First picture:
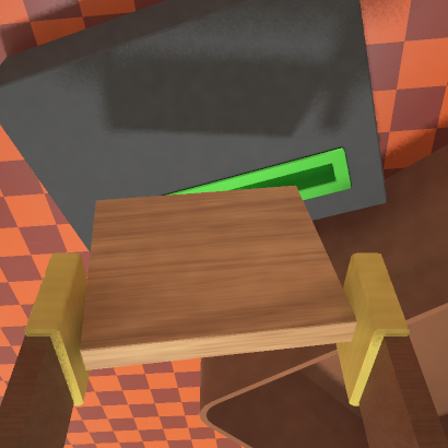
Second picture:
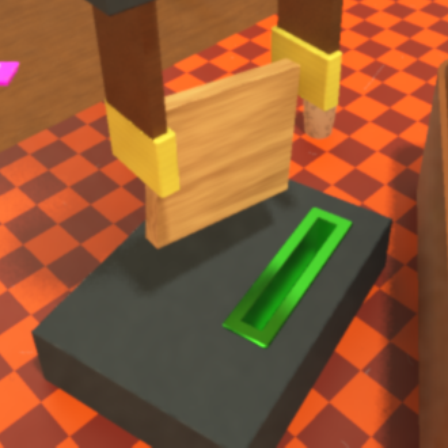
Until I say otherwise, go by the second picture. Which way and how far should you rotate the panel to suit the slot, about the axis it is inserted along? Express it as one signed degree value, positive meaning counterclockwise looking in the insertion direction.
+18°
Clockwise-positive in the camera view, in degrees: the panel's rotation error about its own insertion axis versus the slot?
18°
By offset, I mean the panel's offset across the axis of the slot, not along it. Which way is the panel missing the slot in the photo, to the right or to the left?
It's missing it to the left.
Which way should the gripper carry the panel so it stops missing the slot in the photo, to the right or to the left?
It should carry it to the right.
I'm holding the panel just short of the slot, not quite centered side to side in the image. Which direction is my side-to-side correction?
Rightward.
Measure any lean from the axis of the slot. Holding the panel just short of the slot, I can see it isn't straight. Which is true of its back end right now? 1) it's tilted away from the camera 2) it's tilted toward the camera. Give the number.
1
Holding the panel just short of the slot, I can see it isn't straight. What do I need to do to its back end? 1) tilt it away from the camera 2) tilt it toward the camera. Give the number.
2
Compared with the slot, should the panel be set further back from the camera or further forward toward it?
Further forward
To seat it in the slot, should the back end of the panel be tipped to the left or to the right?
left
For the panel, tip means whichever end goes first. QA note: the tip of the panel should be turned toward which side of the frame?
Right
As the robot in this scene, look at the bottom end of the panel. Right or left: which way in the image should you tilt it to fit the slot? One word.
right
